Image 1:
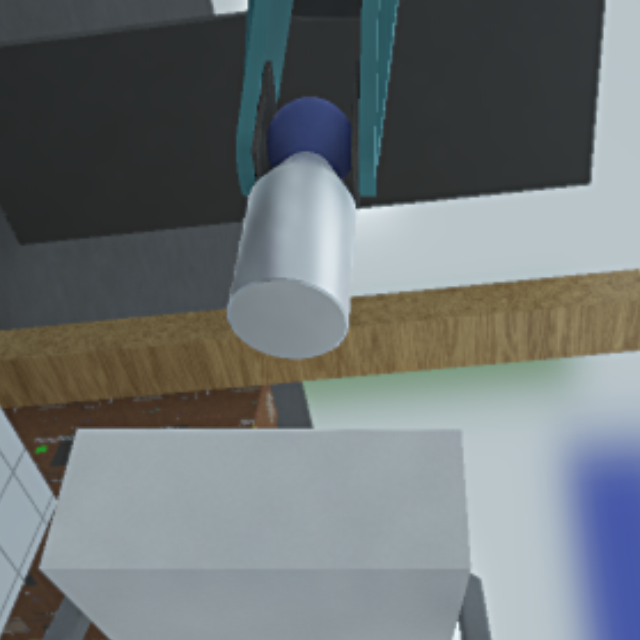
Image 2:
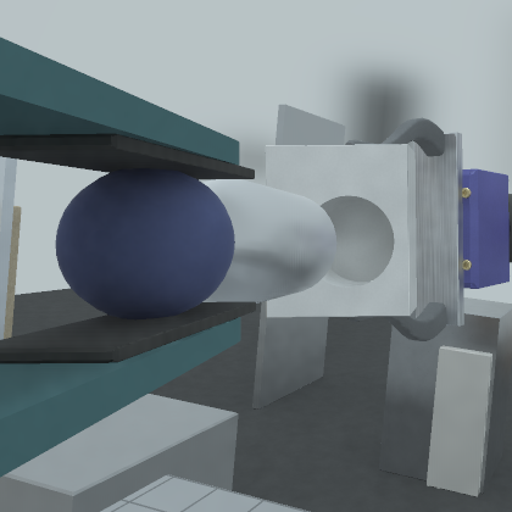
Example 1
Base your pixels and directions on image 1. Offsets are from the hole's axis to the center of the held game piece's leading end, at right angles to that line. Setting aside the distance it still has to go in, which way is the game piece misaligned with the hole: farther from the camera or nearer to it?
Farther

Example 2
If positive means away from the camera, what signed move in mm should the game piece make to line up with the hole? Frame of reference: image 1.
-5.4 mm

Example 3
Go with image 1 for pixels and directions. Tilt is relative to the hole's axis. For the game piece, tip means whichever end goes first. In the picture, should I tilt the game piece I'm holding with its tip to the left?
No

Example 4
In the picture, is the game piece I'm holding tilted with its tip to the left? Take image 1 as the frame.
Yes

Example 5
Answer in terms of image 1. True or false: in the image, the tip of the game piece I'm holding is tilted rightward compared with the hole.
False

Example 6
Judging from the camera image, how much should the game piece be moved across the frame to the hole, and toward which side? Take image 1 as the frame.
1.6 mm toward the left

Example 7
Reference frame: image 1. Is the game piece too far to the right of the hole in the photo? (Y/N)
Y
